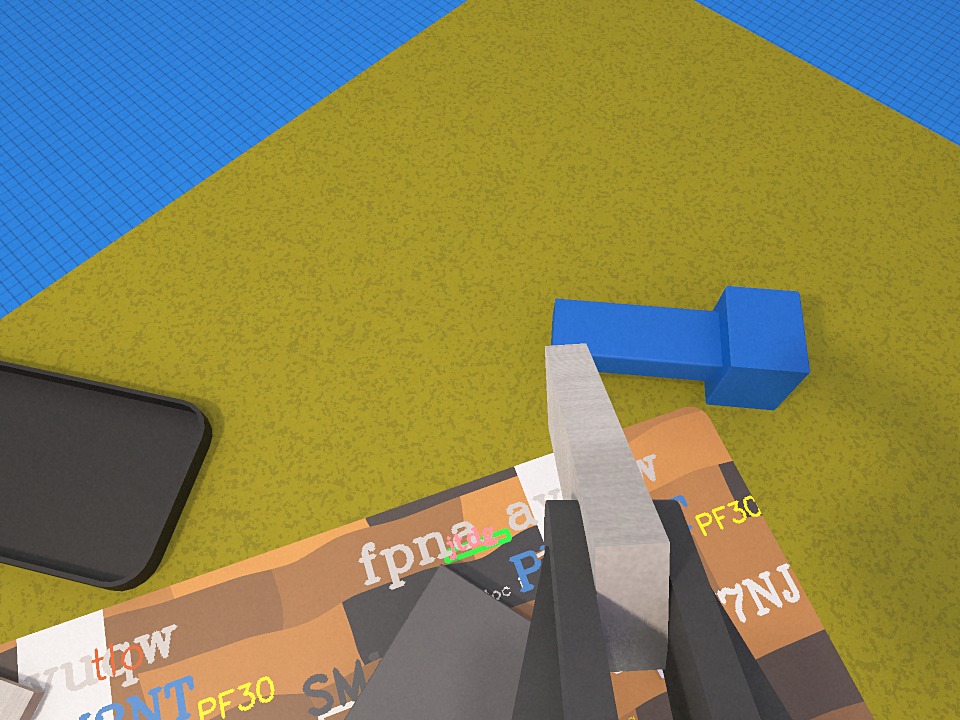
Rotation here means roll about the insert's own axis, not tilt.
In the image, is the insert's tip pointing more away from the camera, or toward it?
away
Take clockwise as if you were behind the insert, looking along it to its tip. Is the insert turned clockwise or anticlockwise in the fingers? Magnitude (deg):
4° anticlockwise
